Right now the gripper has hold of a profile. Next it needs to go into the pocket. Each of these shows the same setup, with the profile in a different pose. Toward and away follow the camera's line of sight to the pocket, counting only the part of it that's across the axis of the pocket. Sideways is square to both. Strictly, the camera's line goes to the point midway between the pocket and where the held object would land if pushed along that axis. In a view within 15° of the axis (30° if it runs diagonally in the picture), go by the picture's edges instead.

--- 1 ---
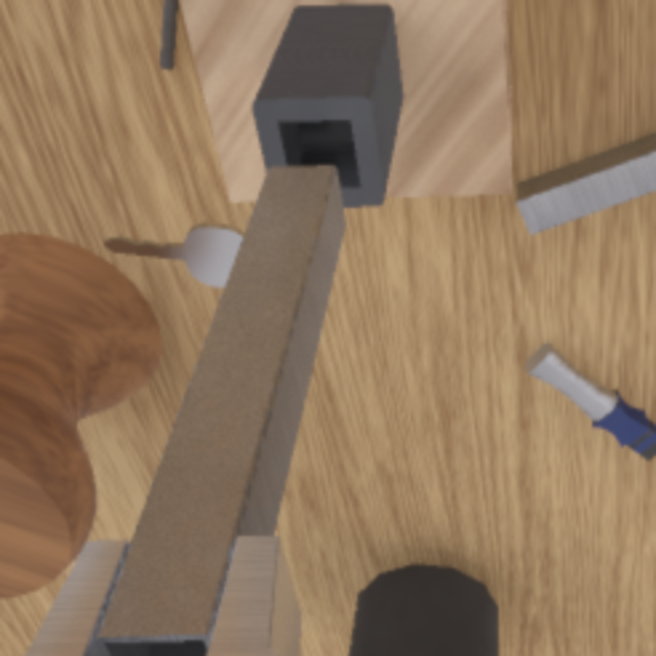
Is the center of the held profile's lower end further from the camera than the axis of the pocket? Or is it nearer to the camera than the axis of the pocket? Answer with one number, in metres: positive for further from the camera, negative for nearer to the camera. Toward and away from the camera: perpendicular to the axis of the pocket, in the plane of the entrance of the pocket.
0.0000
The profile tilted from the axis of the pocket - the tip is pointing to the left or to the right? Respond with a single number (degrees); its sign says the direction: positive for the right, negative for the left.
0
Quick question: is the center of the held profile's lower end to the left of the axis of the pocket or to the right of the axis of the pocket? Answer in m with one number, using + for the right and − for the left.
0.0000
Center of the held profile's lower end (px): x=307, y=198
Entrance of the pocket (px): x=320, y=155
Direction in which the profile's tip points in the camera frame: [-0.02, -0.69, 0.72]
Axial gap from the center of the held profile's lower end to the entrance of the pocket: 0.0207 m

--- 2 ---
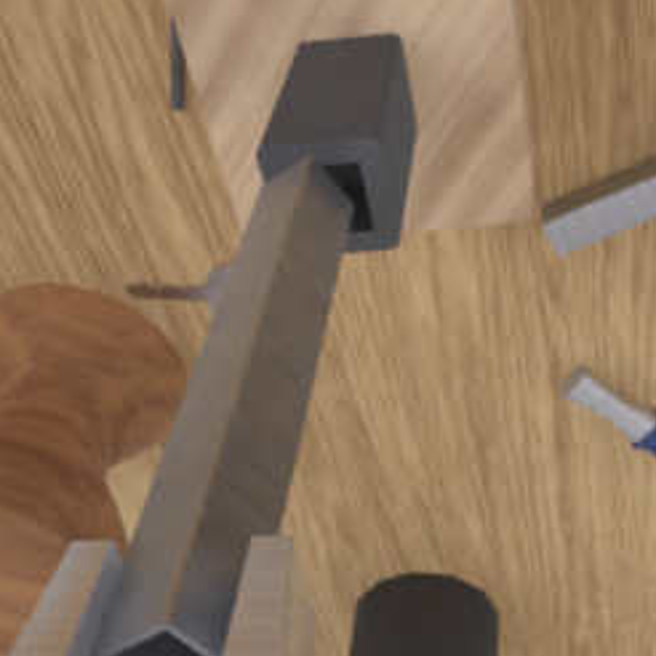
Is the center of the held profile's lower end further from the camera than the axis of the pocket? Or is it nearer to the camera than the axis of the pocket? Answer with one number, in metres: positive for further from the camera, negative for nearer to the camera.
-0.0001
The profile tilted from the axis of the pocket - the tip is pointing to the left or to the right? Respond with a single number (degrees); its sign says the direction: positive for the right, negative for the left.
0
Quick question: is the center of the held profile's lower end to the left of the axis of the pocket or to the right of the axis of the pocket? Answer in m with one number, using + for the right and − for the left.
-0.0048
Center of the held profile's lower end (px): x=307, y=197
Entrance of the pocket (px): x=330, y=200
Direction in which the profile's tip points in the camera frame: [-0.02, -0.69, 0.72]
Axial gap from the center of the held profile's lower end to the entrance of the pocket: 0.0023 m

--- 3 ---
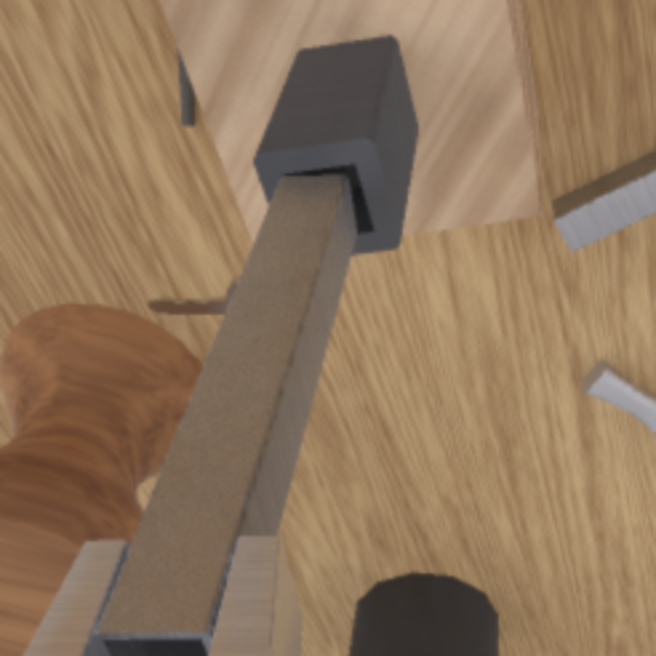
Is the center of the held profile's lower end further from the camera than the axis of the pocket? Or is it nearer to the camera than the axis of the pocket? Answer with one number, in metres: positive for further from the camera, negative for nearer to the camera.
0.0000
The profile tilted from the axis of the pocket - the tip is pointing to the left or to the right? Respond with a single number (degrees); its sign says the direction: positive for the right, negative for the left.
1
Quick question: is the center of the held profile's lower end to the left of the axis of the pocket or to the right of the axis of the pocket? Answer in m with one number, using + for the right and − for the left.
-0.0018
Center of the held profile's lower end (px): x=319, y=207
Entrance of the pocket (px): x=329, y=203
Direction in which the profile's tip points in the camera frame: [0.00, -0.68, 0.73]
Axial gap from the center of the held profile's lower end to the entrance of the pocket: 0.0029 m

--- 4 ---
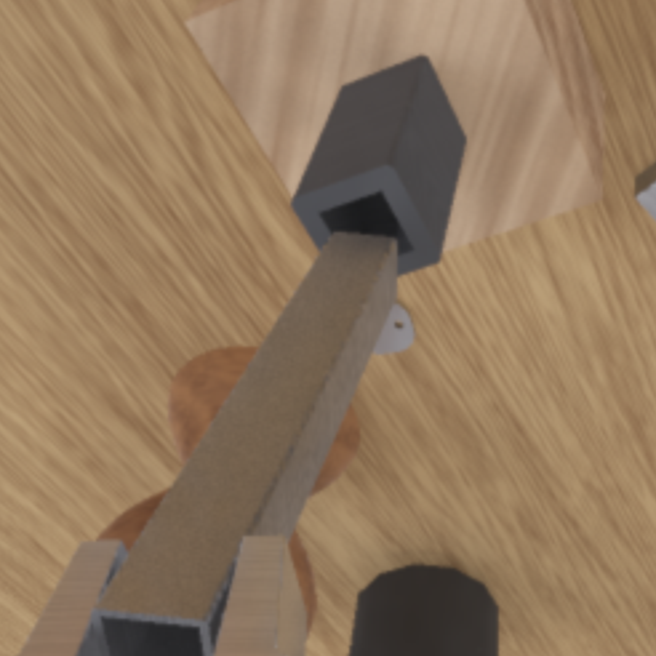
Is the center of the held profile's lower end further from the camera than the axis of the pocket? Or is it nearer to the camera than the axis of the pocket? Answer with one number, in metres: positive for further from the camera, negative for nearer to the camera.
0.0018
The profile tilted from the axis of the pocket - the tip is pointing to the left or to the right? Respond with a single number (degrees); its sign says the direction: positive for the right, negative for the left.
5
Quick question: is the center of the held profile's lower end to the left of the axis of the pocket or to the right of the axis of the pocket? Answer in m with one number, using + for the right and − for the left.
0.0019
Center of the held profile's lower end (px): x=365, y=265
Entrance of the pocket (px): x=367, y=231
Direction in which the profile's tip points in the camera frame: [0.07, -0.58, 0.81]
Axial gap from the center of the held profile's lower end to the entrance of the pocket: 0.0105 m

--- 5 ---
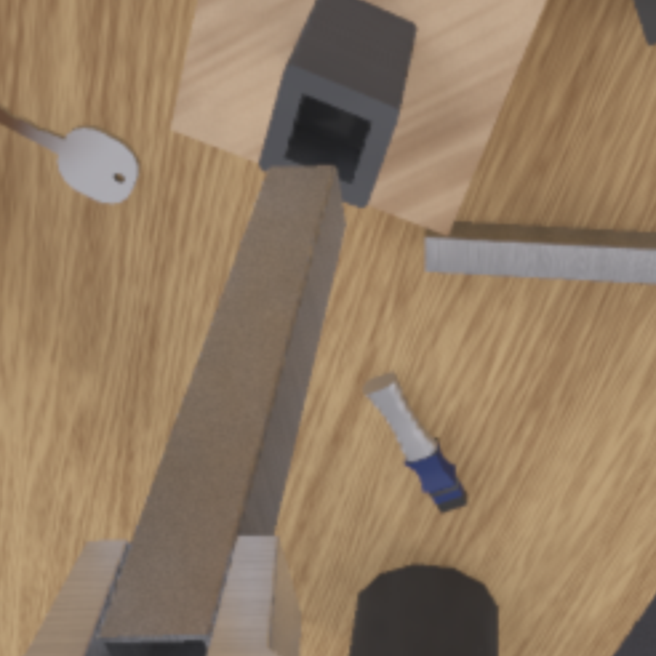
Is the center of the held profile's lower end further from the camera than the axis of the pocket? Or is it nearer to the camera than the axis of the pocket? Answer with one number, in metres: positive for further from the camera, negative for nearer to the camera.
0.0040
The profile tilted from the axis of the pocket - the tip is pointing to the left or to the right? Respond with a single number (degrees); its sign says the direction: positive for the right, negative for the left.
-1
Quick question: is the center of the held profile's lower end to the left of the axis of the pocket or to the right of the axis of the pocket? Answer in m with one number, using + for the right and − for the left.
-0.0003
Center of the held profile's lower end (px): x=307, y=198
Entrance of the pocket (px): x=327, y=140
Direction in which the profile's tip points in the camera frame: [-0.02, -0.69, 0.72]
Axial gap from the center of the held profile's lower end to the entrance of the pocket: 0.0228 m

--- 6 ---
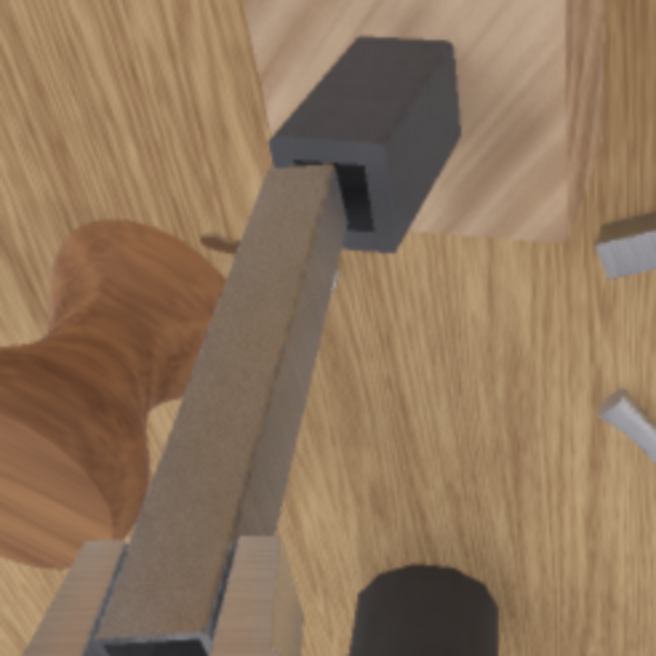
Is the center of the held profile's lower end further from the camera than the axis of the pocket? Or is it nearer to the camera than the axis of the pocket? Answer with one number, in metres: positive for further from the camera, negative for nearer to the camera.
-0.0015
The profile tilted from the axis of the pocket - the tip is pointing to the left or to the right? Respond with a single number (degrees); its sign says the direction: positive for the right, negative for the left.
-9
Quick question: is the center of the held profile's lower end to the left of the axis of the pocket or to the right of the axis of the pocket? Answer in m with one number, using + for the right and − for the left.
-0.0045
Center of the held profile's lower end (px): x=307, y=198
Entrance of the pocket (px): x=334, y=197
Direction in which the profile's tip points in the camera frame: [-0.02, -0.69, 0.72]
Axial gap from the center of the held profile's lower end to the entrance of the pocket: 0.0087 m
